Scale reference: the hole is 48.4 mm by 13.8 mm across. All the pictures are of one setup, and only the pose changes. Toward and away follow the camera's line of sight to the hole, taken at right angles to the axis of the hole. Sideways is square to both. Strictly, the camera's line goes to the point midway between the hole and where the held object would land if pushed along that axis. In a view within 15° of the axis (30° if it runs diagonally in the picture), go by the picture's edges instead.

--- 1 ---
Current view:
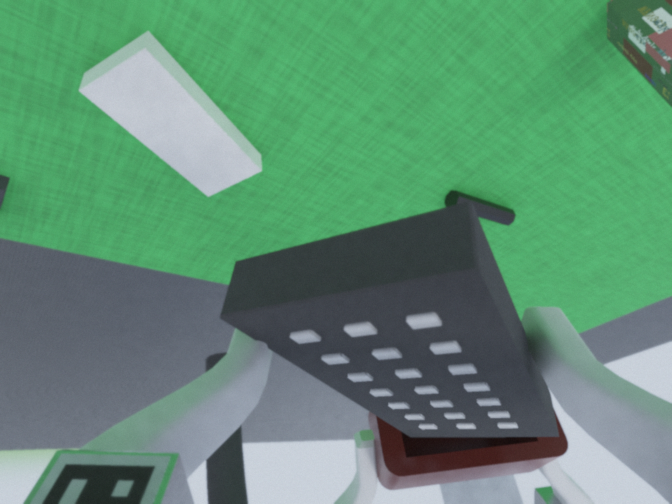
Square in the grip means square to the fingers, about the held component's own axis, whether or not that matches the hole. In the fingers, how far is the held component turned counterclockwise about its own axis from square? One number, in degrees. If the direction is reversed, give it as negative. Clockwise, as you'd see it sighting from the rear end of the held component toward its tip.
-5
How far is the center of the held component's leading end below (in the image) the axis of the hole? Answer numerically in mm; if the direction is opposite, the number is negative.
-0.2
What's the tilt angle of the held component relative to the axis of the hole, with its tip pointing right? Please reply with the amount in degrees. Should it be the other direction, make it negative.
+29
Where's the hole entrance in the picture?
(467, 429)
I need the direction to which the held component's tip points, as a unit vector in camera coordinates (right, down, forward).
[0.48, 0.53, 0.69]
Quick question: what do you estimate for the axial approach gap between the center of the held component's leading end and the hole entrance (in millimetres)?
13.3 mm

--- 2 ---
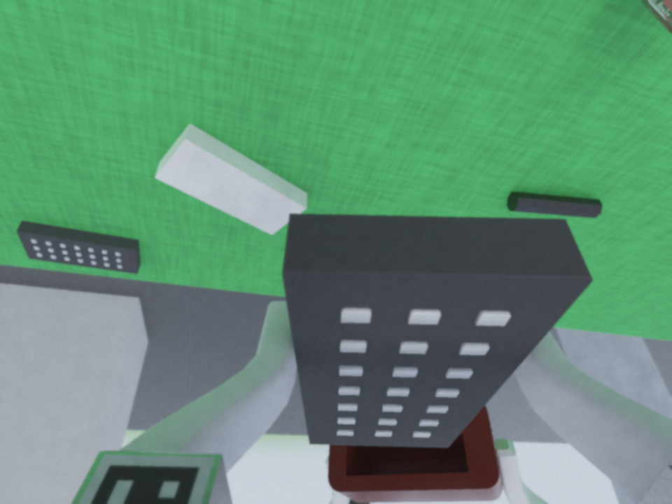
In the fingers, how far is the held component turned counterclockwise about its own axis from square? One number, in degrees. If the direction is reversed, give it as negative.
0
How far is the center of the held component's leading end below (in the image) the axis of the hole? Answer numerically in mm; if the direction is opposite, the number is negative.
-2.7
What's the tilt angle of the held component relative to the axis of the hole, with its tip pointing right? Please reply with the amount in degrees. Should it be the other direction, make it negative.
-20
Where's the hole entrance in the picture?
(403, 455)
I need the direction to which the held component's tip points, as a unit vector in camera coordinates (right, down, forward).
[-0.01, 0.63, 0.78]
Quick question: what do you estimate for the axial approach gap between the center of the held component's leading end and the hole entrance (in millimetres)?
30.0 mm

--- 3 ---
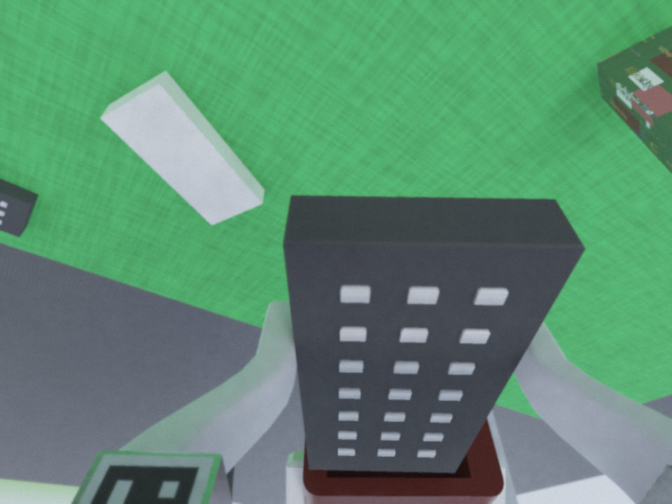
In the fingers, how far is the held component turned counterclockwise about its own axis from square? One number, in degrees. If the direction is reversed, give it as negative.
0
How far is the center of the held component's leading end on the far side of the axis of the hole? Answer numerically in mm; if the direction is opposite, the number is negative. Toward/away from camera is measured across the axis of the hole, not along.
-2.1
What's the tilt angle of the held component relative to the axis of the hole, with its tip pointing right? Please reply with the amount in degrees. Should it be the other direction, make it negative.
0
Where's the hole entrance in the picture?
(396, 456)
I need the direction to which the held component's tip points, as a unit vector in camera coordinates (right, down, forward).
[0.00, 0.72, 0.69]
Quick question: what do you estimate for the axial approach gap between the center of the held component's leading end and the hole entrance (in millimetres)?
5.1 mm

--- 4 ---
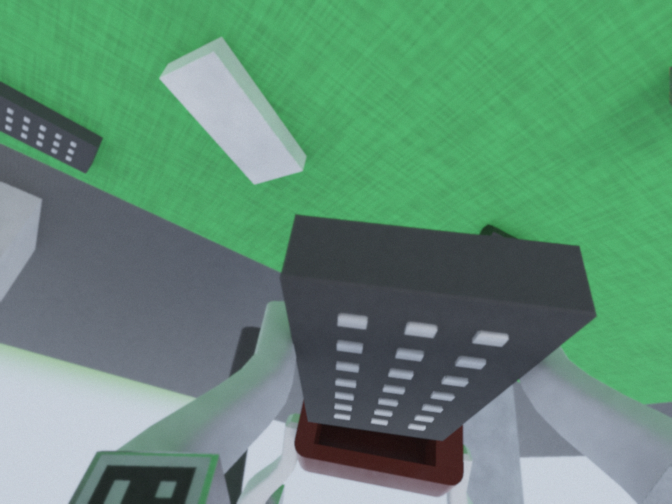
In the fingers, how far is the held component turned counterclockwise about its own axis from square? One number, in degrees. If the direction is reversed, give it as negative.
-6
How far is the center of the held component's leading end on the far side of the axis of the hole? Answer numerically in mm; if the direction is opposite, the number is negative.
+1.3
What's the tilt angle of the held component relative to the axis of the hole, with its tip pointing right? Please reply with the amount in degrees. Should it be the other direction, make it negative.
-2
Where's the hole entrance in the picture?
(375, 436)
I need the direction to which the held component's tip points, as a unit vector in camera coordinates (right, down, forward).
[-0.01, 0.56, 0.83]
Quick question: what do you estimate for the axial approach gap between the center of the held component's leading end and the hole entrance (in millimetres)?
24.3 mm

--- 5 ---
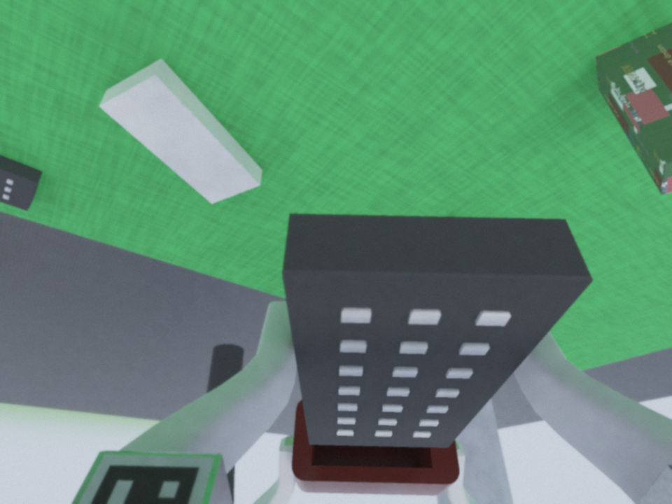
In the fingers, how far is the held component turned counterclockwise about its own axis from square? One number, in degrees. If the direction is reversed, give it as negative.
0
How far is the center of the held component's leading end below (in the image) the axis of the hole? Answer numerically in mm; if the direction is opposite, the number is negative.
0.0
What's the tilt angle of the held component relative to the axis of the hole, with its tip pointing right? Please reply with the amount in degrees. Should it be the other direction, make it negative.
0
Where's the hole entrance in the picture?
(371, 448)
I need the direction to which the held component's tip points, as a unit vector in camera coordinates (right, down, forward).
[-0.01, 0.63, 0.78]
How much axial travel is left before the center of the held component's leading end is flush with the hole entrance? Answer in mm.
Unclear from nearly end-on: roughly 25 to 45 mm. A look from the side would help.

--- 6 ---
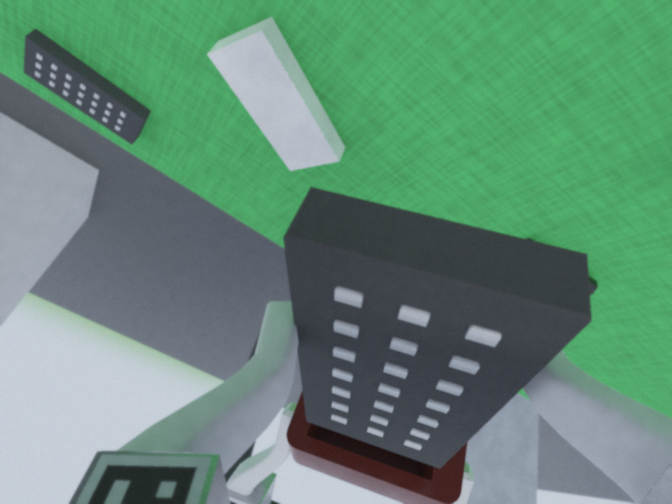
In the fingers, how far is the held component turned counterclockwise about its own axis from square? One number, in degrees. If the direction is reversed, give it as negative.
-17
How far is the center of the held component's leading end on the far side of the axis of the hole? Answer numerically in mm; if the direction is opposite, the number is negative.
+0.3
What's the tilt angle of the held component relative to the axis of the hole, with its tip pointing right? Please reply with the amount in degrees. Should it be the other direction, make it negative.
0
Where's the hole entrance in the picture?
(372, 439)
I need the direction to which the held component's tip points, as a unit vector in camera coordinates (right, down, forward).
[-0.02, 0.62, 0.78]
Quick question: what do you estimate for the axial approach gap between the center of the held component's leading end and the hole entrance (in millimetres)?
15.8 mm

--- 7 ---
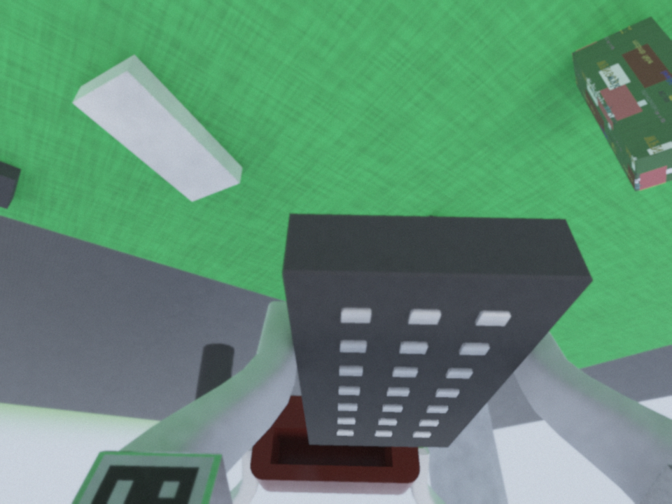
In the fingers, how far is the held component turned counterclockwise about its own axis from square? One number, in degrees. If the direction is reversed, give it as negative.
0
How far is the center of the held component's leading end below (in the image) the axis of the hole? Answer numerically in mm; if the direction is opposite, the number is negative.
-0.1
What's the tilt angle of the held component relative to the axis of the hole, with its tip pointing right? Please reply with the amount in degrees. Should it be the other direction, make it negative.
0
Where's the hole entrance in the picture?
(331, 446)
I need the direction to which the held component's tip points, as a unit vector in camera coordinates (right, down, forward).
[-0.01, 0.63, 0.78]
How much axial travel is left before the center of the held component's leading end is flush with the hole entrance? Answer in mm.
Unclear from nearly end-on: roughly 23 to 42 mm. A look from the side would help.
